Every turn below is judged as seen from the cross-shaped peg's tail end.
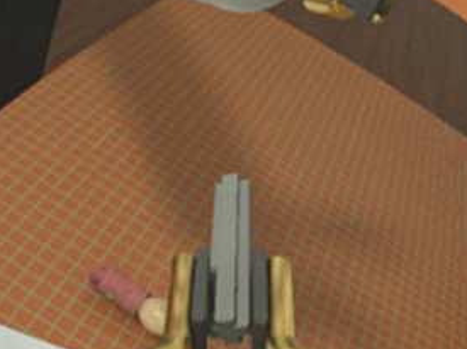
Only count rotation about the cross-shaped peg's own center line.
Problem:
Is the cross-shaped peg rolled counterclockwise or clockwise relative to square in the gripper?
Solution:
Counterclockwise
